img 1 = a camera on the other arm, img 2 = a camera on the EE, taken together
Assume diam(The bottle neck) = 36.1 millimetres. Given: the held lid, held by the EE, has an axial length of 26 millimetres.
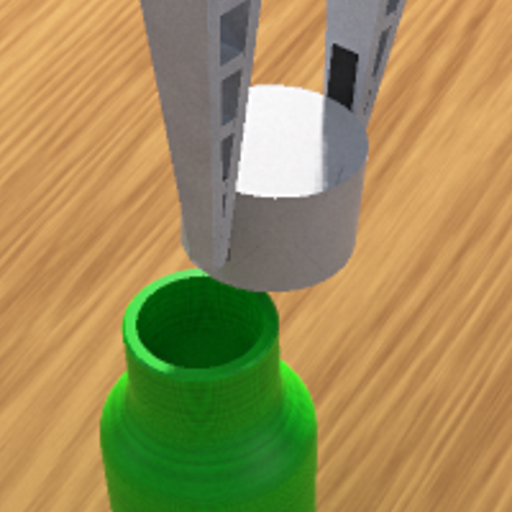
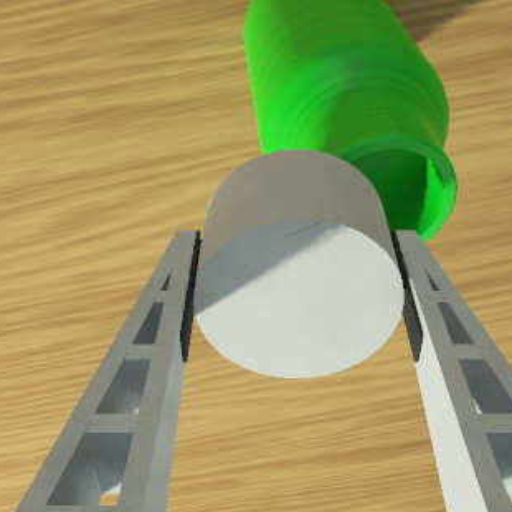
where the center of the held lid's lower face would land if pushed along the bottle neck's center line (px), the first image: [268, 267]
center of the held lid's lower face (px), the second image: [294, 229]
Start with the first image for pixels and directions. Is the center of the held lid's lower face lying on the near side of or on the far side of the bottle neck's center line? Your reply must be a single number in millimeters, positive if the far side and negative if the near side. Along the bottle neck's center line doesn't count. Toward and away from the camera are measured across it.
16.3
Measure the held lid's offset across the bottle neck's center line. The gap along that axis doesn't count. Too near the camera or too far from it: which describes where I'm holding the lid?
Too far from it.
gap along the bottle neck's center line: 10.4 mm
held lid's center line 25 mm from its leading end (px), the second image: [298, 302]
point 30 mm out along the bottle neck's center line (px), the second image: [417, 284]
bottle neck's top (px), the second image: [383, 203]
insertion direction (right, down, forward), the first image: [0.07, 0.61, 0.79]
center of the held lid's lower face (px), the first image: [267, 234]
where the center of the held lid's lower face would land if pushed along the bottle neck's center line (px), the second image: [289, 203]
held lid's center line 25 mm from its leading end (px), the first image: [274, 144]
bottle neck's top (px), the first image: [200, 321]
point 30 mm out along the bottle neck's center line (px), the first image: [193, 221]
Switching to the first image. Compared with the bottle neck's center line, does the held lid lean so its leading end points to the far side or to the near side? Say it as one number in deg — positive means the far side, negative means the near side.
-3
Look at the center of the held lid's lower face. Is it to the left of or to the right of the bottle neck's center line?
right
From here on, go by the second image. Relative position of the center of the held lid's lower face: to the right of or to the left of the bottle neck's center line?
left
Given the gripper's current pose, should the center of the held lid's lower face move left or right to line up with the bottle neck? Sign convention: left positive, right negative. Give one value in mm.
-21.5
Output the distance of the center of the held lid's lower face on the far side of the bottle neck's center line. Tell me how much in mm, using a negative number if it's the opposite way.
-8.2
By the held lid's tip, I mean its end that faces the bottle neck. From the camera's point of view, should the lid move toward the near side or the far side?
Toward the far side.
